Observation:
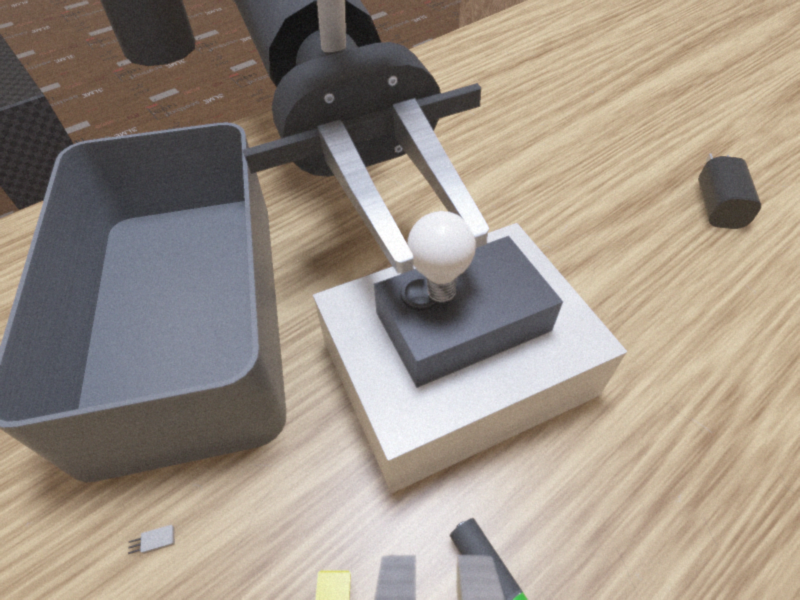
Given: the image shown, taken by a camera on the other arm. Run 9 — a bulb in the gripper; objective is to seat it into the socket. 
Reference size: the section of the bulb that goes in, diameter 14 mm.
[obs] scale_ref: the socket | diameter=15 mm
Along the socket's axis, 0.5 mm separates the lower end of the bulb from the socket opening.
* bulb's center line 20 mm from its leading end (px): (441, 263)
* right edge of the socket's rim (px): (436, 291)
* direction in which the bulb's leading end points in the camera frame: [0.06, 0.60, 0.80]
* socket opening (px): (420, 290)
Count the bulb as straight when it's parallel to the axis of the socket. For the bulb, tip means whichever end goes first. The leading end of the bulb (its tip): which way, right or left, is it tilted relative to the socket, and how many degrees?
Right, 3.0°
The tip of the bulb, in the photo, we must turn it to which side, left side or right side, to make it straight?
left
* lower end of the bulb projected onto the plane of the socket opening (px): (441, 291)
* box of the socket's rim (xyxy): [404, 278, 436, 303]
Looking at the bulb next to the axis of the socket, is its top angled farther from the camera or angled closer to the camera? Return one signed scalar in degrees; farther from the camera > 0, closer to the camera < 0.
-1.0
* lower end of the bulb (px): (441, 291)
